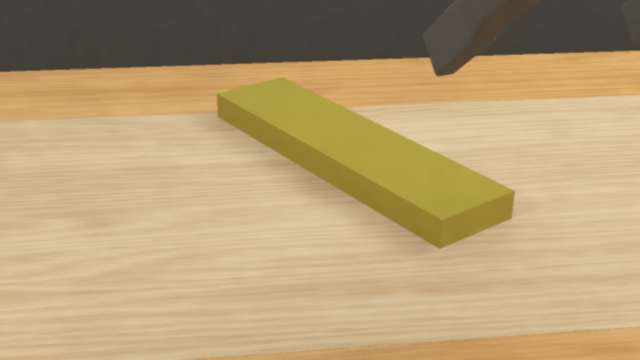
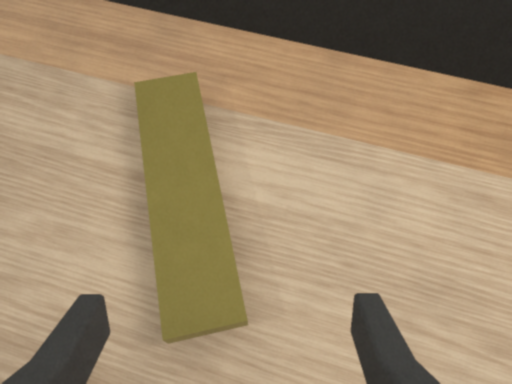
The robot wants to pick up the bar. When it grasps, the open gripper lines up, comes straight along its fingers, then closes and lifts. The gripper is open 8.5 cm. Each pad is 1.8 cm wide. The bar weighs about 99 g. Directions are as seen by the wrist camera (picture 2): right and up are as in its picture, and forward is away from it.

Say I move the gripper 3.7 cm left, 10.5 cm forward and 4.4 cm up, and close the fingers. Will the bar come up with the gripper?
Yes

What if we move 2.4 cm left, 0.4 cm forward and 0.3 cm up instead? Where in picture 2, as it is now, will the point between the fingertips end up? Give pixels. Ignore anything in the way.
(164, 303)

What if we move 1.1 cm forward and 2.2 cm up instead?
(231, 247)

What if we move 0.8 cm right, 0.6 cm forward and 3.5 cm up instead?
(252, 211)

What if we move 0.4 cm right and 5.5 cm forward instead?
(244, 280)
